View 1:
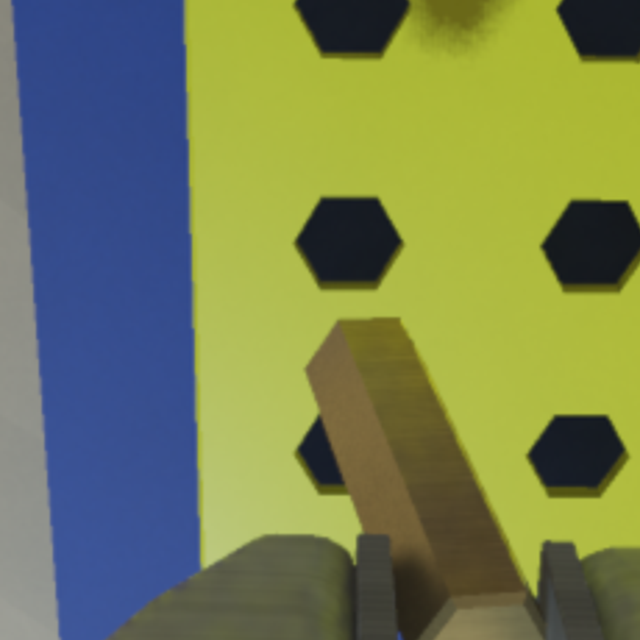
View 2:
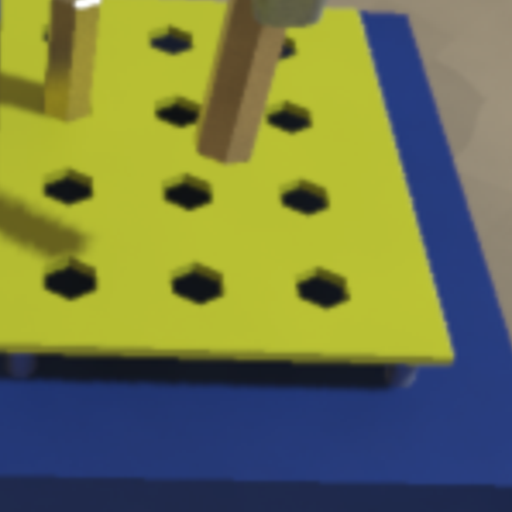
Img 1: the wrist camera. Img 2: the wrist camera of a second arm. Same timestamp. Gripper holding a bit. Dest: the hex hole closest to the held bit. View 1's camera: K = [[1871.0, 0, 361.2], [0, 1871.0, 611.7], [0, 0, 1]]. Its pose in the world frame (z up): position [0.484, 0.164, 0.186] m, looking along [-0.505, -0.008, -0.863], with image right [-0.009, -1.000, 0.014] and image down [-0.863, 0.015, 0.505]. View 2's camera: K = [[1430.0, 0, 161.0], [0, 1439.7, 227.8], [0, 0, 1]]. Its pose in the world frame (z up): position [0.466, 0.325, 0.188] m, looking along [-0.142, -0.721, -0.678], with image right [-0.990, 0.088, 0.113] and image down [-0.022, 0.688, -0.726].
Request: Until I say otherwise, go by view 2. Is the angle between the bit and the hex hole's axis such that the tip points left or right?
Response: left
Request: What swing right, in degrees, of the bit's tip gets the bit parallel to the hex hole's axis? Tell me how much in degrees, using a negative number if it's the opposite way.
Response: 4
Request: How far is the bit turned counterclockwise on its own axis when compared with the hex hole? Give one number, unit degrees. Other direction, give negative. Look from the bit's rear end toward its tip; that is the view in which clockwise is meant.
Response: -2
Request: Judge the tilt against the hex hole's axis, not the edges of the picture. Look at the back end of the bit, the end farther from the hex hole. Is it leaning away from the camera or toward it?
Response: Away
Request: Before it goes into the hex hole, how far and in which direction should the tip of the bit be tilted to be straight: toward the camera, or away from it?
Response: 12° away from the camera
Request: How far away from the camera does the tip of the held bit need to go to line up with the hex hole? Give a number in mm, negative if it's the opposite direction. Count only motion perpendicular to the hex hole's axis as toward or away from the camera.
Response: -0.9
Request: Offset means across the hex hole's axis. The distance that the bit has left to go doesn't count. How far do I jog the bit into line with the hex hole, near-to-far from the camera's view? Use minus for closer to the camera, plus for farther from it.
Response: -0.9 mm
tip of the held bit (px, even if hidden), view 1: (363, 362)
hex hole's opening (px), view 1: (349, 244)
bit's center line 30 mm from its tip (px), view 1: (456, 586)
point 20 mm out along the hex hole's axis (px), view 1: (351, 327)
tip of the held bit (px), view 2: (220, 151)
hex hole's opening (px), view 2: (197, 283)
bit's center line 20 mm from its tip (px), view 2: (252, 31)
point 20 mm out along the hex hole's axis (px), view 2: (214, 191)
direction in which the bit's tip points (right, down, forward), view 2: [-0.21, 0.83, 0.51]
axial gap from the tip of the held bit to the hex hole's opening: 27.3 mm
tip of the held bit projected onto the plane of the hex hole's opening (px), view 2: (197, 279)
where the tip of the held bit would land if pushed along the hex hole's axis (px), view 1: (359, 244)
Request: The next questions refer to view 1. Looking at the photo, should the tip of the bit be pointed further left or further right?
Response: It should be pointed further right.
